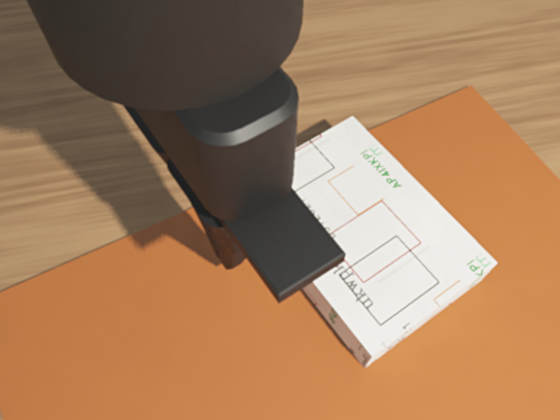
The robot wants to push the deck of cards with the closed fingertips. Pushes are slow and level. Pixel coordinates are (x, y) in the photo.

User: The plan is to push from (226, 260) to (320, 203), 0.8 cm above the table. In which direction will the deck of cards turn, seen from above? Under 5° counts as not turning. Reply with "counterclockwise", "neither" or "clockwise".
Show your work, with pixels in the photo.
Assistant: In the photo, it goes mostly right.
The center of mass is at (358, 232).
The push's line passes above the center of mass.
Pushing right, above the center of mass, turns it clockwise.
Answer: clockwise
